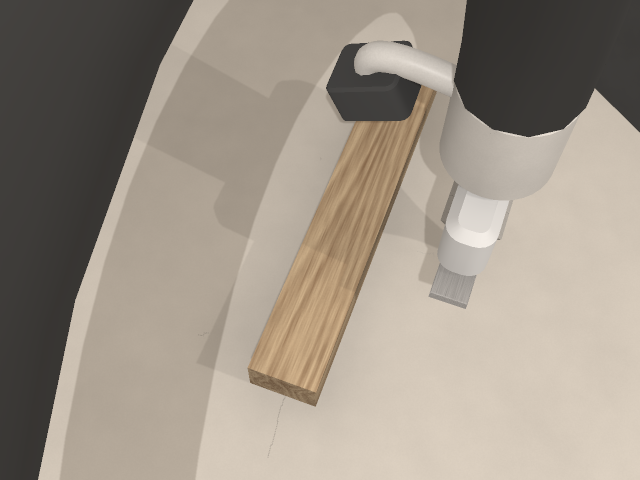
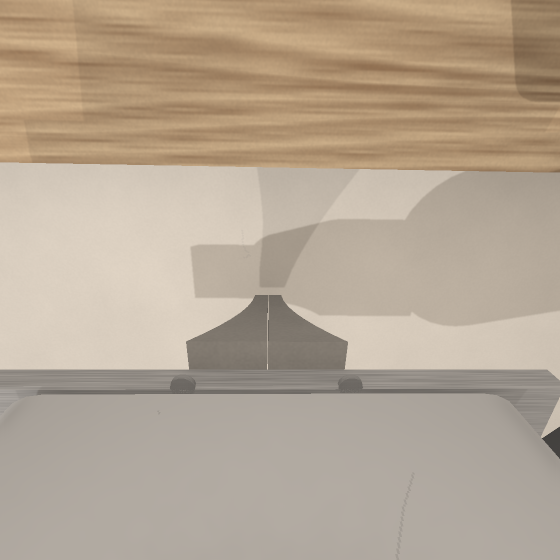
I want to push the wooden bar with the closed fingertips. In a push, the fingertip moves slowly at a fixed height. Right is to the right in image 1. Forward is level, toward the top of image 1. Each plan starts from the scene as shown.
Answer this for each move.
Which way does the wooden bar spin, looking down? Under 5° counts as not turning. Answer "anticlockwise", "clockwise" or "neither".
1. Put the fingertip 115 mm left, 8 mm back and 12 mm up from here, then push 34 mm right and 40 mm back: anticlockwise
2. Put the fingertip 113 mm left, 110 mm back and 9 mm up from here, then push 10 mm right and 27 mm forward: neither
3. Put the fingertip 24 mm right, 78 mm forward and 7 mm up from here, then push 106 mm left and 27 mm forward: anticlockwise
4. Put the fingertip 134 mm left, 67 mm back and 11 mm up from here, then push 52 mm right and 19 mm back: anticlockwise
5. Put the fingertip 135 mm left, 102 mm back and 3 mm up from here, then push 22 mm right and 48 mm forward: neither
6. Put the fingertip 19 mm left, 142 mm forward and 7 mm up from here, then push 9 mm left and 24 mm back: neither
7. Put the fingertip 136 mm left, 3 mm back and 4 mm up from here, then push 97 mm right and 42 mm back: anticlockwise
